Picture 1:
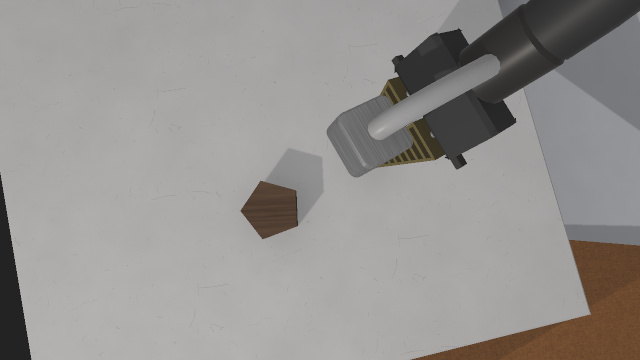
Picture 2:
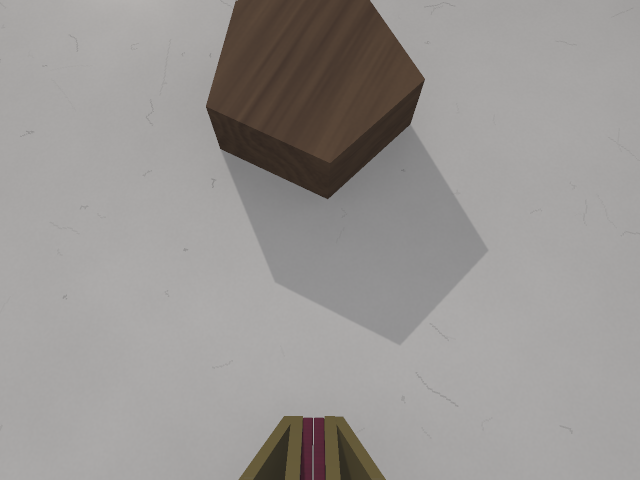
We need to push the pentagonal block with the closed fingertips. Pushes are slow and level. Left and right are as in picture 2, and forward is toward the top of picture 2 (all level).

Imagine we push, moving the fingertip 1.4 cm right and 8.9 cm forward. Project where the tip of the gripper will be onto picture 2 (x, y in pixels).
[367, 85]

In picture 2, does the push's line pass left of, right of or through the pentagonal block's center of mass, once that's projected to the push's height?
Right of it

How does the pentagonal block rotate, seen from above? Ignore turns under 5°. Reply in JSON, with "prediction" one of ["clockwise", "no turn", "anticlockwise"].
{"prediction": "anticlockwise"}
